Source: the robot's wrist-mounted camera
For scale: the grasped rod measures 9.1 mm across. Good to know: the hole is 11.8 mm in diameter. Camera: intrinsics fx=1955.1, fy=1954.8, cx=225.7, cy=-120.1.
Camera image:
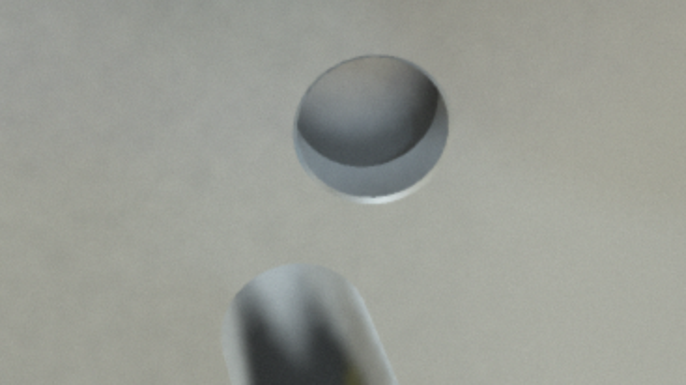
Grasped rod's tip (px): (295, 331)
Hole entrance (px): (373, 130)
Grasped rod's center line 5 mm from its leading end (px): (309, 373)
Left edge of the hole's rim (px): (299, 146)
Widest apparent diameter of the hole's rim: 153 px
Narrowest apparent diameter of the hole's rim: 139 px
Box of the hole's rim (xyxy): [297, 59, 449, 199]
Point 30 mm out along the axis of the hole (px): (430, 328)
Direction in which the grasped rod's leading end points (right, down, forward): [-0.13, -0.28, 0.95]
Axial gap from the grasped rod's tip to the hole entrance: 31.7 mm
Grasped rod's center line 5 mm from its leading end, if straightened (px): (301, 374)
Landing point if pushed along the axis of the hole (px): (262, 120)

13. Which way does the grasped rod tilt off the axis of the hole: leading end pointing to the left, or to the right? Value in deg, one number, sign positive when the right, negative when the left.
-5

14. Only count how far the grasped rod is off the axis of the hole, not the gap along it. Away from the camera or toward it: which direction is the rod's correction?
Away from the camera.

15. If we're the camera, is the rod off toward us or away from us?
toward us
